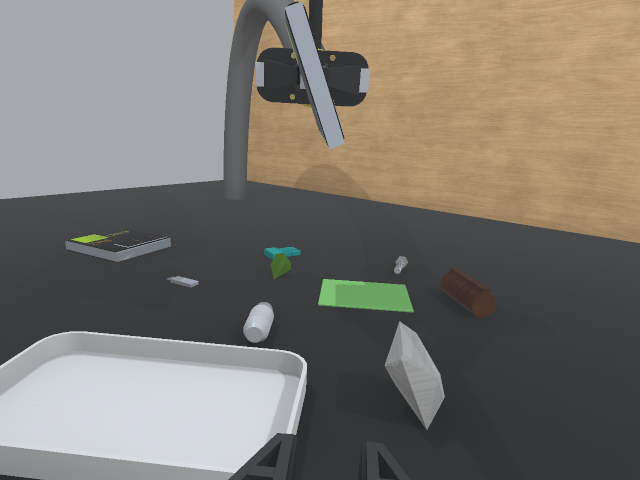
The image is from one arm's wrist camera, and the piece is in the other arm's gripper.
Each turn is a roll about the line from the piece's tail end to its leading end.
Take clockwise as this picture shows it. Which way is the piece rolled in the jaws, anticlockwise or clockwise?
Anticlockwise
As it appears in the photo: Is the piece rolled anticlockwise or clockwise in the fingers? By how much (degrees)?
21.2° anticlockwise
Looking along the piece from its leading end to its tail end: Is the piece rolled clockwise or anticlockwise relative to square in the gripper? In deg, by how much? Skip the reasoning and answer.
21.2° anticlockwise
